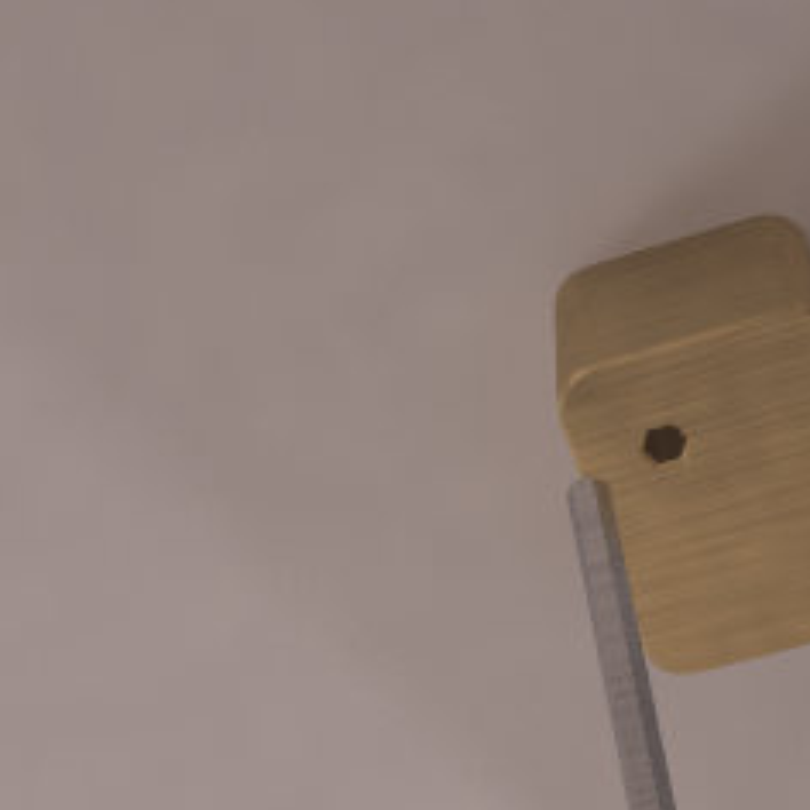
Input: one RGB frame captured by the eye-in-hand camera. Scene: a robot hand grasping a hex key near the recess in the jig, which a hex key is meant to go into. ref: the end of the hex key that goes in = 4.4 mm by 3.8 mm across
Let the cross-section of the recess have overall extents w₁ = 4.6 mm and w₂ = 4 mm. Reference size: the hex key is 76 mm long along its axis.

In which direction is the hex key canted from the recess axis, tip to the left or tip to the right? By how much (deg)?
Left, 6°

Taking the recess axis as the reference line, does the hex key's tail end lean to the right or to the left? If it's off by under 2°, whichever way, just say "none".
Right

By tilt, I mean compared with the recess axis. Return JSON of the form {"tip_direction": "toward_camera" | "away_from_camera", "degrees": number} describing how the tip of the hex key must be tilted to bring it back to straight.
{"tip_direction": "away_from_camera", "degrees": 33}

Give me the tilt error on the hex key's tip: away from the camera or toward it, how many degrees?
Toward the camera, 33°

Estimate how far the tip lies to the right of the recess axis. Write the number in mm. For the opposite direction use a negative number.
-8

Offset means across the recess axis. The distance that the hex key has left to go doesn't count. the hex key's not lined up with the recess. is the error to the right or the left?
to the left

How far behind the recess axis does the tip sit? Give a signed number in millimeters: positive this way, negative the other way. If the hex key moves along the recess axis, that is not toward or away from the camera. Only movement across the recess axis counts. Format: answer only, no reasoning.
-1

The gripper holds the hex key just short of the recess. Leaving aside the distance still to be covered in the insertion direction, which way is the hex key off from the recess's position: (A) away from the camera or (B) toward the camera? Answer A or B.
B
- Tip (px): (586,485)
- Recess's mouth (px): (665,446)
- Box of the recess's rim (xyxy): [644, 427, 686, 465]
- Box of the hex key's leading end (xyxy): [566, 476, 607, 495]
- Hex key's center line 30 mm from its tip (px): (646,780)
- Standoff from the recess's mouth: 7 mm
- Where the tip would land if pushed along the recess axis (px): (584,448)
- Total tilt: 34°
